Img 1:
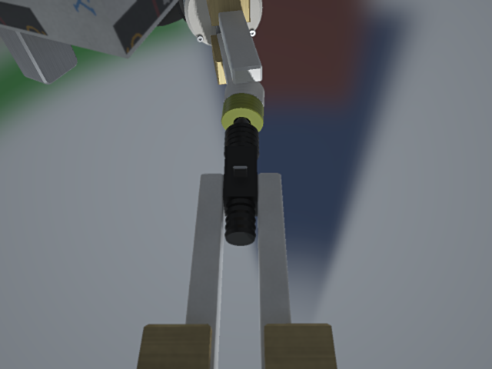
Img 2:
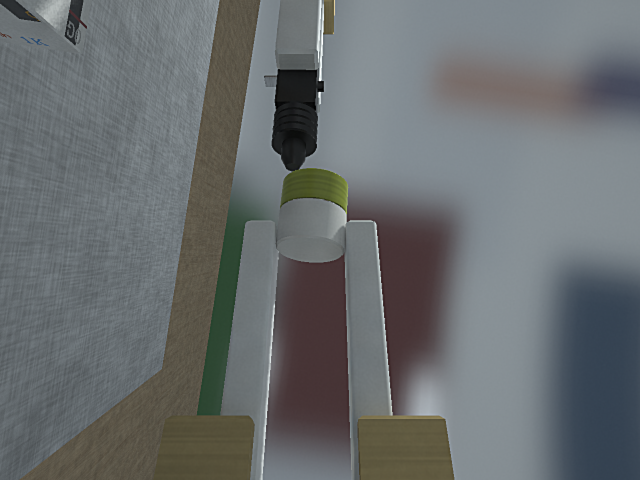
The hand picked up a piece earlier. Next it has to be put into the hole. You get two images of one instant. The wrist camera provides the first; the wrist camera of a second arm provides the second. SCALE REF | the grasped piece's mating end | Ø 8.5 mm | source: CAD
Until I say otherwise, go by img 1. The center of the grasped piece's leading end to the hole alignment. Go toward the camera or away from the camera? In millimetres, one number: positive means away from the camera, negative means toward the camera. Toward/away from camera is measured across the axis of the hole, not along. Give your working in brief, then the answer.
Img 1: leading end at (242, 120), hole at (242, 123)
Img 2: leading end at (292, 167), hole at (315, 184)
Let g be the gap along the axis, d the offset away from img 1's camera, and s the offset to the right in img 1
s ≈ -0.1 mm
In img 1 it looks -1.0 mm out along the axis: 0.72 g + 0.69 d = -1.0
In img 2 it looks -8.5 mm across the axis (right is positive): 0.99 d + 0.17 s = -8.5
Solving: g = 6.8 mm, d = -8.6 mm
Answer: +8.6
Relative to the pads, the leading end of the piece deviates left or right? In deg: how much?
0°
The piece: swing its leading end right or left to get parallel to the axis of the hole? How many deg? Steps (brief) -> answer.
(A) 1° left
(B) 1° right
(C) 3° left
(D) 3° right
Leading end at (242, 120)
50 mm back along its center line: (240, 206)
If it were straight, that would be at (234, 209)
The difference has a component of 6.2 px right
At about 2.46 px/mm, that's 6.2 / 2.46 = 2.5 mm
Its back end leans asin(2.5 / 50) = 3° that way, so its leading end points left
Answer: D
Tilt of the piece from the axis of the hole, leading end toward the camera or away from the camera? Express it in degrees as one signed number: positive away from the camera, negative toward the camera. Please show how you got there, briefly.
If it were straight, the piece would be seen about 46° from end-on
It's seen about 43° from end-on
Its back end leans 46 - 43 = 3° toward the camera, so its leading end points away from the camera
Answer: +3
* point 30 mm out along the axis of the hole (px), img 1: (238, 169)
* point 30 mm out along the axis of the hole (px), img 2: (322, 113)
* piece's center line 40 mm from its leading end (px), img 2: (298, 81)
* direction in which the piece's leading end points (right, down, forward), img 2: [-0.03, 0.89, -0.46]
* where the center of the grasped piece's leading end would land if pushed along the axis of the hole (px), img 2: (290, 184)
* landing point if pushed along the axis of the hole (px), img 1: (242, 111)
